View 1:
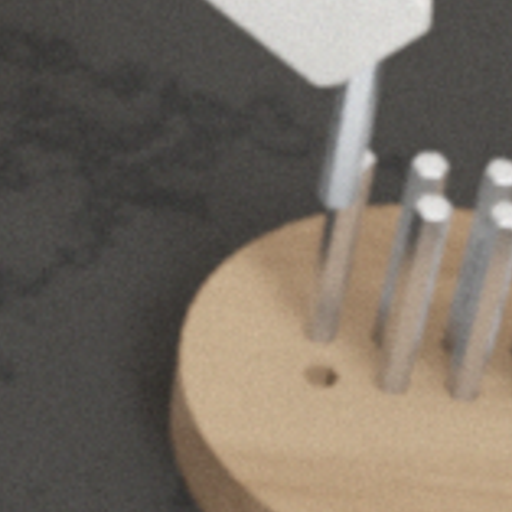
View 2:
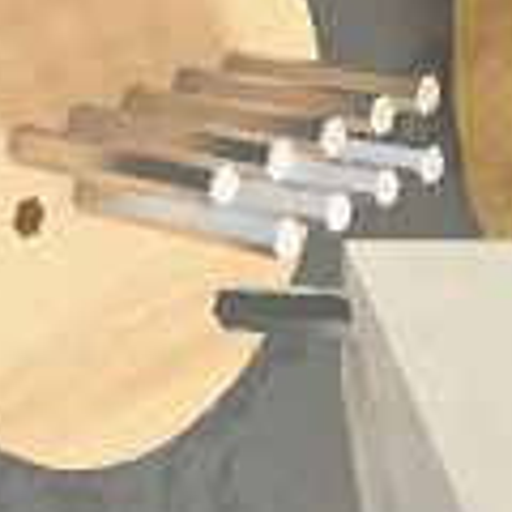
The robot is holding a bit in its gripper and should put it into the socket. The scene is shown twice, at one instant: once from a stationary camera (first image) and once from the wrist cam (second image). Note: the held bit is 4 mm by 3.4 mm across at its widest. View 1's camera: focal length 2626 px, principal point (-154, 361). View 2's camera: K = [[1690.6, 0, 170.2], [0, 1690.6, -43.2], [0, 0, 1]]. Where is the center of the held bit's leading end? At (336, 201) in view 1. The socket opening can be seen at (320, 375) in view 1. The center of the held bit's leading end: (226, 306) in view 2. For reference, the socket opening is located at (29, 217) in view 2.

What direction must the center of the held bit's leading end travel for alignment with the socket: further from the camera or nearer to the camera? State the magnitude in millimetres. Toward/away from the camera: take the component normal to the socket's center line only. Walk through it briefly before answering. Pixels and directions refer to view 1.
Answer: View 1: tip at (336, 201), socket at (320, 375)
View 2: tip at (226, 306), socket at (29, 217)
Let g be the gap along the axis, d the offset away from view 1's camera, and s the offset to the right in view 1
s ≈ -2.1 mm
In view 1 it looks 18.0 mm out along the axis: 0.75 g + 0.66 d = 18.0
In view 2 it looks 3.3 mm across the axis (down is positive): -0.95 d - 0.32 s = 3.3
Solving: g = 26.4 mm, d = -2.8 mm
Answer: 2.8 mm further
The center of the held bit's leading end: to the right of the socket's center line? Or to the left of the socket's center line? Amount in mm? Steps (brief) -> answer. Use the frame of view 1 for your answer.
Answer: Tip at (336, 201), socket at (320, 375)
Gap along the axis ≈ 26.5 mm
Pushed straight in, it lands at (298, 387)
Its miss has a component of 19.4 px to the left
Scale that way ≈ 9.14 px/mm
Offset = 19.4 / 9.14 = 2.1 mm
Answer: 2.1 mm left
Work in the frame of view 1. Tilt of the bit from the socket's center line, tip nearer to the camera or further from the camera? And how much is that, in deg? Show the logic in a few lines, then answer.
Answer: If it were straight, the bit would be seen about 52° from end-on
It's seen about 62° from end-on
Its rear end leans 62 - 52 = 10° further from the camera, so its tip points nearer to the camera
Answer: 10° nearer
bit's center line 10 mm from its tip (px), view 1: (352, 116)
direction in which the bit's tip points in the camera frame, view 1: [-0.06, 0.84, 0.55]
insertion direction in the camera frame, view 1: [-0.04, 0.74, 0.68]
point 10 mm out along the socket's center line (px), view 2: (104, 236)
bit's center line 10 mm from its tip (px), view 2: (318, 311)
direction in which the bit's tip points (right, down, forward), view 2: [-0.72, 0.10, 0.68]
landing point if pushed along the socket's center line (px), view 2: (12, 249)
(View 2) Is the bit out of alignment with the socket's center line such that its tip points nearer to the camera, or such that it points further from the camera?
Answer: further
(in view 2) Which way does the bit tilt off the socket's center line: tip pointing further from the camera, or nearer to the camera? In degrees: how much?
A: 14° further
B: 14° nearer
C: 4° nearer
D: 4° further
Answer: D
